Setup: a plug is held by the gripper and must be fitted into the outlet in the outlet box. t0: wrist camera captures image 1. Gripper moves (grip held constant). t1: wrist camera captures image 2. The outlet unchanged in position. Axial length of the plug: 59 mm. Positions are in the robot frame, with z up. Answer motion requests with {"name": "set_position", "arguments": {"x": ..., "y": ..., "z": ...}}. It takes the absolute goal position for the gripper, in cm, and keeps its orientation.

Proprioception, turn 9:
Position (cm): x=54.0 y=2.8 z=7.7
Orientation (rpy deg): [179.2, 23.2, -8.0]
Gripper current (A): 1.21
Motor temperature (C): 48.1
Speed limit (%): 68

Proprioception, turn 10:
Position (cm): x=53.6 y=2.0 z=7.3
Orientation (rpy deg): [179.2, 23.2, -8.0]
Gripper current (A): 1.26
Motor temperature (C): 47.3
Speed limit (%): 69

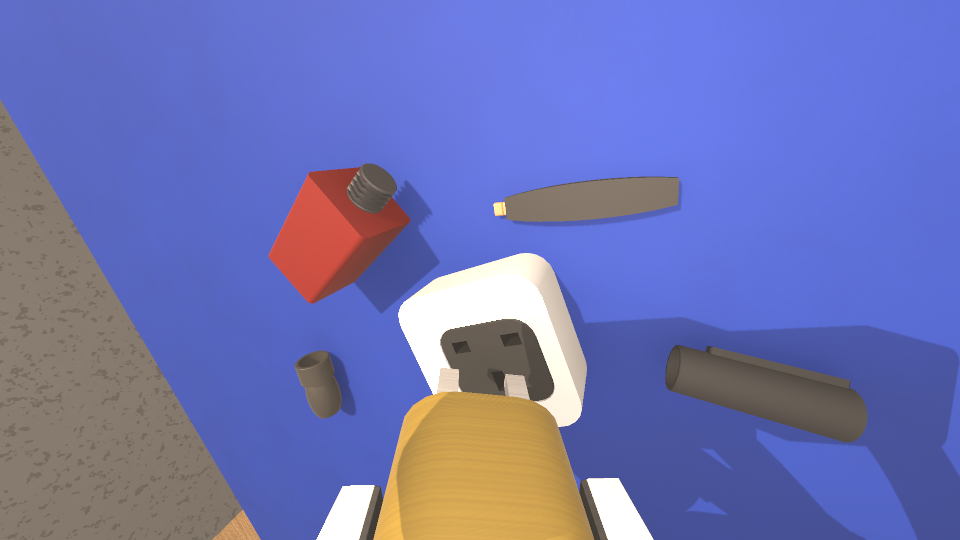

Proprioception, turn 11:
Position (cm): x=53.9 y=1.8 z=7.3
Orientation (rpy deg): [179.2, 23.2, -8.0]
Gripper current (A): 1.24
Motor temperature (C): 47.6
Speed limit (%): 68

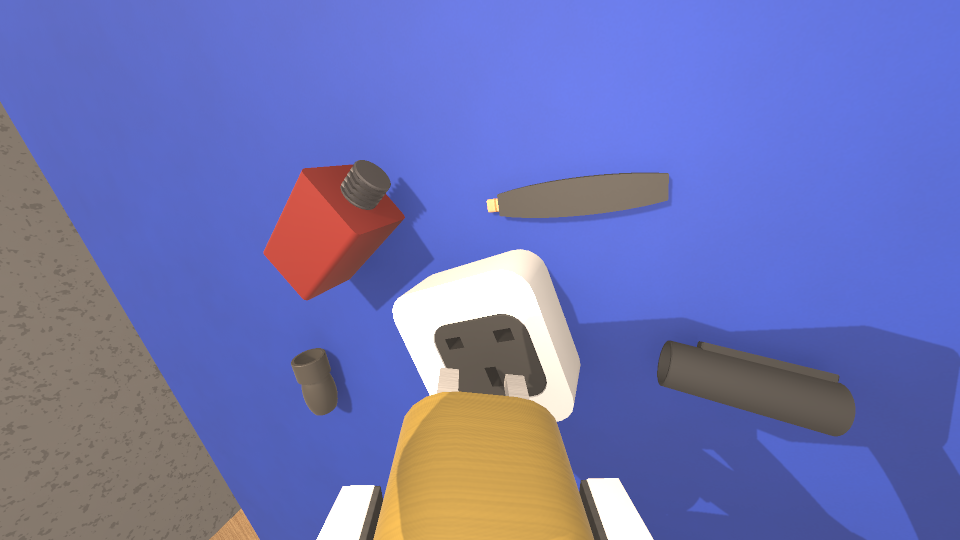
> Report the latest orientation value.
[179.2, 23.2, -8.0]
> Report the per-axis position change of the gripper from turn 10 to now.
x=0.3 y=-0.2 z=0.0
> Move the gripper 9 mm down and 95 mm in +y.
{"name": "set_position", "arguments": {"x": 53.9, "y": 11.3, "z": 6.4}}
